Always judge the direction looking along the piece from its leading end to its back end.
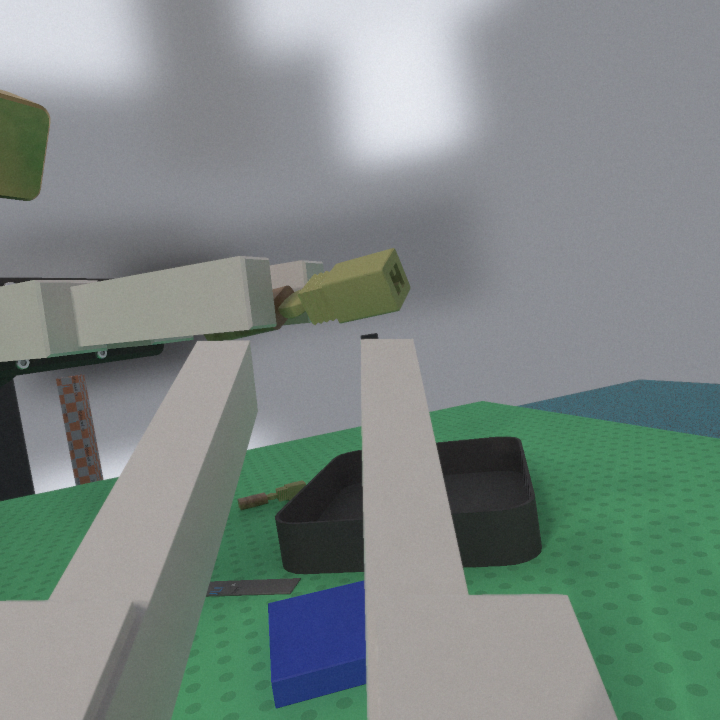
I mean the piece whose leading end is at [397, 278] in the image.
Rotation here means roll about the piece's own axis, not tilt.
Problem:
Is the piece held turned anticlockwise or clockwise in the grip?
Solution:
anticlockwise

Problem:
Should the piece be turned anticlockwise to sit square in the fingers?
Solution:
no
